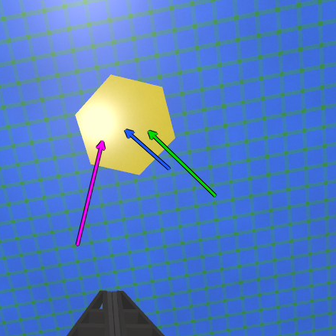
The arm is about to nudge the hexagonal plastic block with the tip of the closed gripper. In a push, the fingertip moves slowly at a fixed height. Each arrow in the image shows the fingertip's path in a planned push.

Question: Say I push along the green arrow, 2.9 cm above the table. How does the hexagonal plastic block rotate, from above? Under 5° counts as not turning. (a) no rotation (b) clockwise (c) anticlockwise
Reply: c
